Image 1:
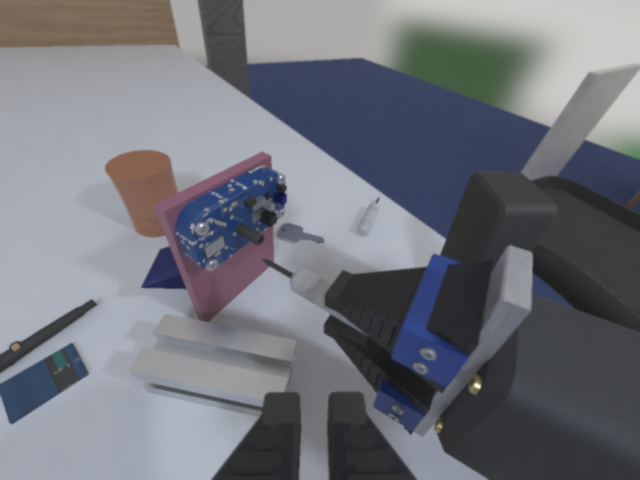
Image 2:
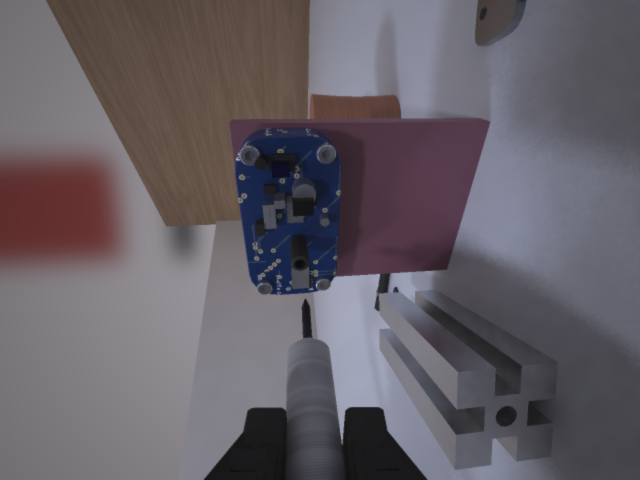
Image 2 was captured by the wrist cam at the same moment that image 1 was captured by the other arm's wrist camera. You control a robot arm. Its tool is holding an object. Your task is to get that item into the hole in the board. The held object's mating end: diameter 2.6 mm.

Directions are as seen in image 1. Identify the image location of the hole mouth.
[260, 240]

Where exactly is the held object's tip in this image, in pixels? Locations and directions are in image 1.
[261, 258]

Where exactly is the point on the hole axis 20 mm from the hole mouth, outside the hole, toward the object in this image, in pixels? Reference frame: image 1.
[293, 259]

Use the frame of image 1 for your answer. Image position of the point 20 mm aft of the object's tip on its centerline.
[296, 278]

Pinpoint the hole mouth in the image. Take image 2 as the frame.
[300, 264]

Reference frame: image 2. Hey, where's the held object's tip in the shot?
[305, 298]

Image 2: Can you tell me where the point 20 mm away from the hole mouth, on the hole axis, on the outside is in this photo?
[304, 307]

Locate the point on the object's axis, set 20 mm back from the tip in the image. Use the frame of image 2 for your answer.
[308, 349]

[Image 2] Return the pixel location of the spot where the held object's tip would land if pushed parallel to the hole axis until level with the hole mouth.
[303, 283]

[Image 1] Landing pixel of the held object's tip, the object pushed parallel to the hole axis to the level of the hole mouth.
[249, 251]

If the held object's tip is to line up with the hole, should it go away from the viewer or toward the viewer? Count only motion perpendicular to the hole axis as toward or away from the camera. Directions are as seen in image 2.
Toward

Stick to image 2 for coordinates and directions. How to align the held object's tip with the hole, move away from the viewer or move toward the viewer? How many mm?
8.1 mm toward

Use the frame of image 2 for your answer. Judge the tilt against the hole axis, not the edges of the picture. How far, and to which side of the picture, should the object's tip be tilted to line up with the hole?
2° to the left

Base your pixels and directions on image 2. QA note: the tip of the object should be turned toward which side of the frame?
Left

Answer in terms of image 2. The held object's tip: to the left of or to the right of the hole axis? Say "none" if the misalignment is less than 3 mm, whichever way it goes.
none

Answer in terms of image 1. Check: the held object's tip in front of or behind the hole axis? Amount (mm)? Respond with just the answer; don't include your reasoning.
3.8 mm in front
